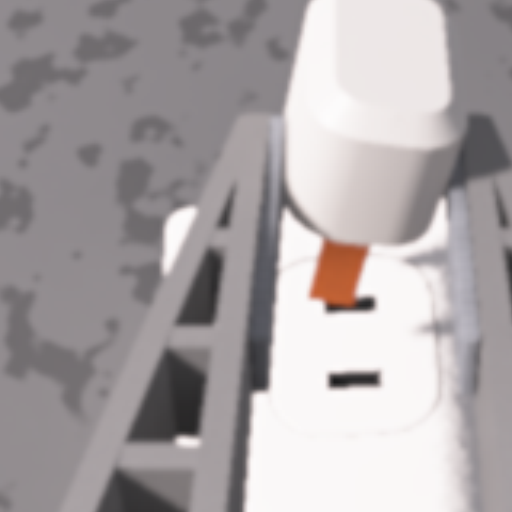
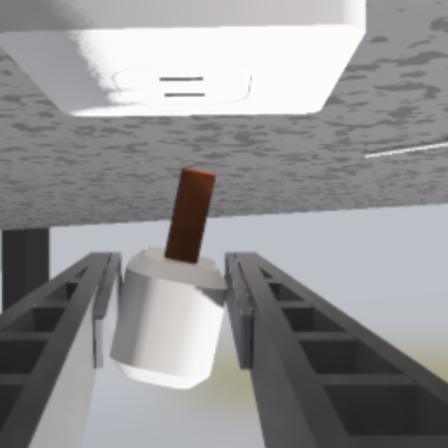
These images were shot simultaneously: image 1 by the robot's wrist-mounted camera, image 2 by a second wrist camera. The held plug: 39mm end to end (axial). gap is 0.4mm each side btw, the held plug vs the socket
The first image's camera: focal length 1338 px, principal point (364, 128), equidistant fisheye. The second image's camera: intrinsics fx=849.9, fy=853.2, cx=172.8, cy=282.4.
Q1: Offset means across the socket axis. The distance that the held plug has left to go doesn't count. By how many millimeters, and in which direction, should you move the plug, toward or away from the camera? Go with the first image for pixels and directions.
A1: 3 mm toward the camera
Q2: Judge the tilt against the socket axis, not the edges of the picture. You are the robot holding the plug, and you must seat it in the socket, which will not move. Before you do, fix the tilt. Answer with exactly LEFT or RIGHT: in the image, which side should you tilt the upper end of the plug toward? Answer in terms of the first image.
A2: LEFT
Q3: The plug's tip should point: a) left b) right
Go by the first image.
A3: b
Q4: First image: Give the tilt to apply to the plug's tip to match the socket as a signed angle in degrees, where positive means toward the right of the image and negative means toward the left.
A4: +12°
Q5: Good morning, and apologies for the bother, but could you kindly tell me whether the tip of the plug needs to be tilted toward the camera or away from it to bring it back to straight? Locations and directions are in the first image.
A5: Away
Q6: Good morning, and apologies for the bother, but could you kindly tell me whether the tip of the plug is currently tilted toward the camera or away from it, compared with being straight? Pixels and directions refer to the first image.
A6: Toward
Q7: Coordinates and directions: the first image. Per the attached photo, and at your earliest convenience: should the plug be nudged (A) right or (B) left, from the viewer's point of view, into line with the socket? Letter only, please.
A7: A
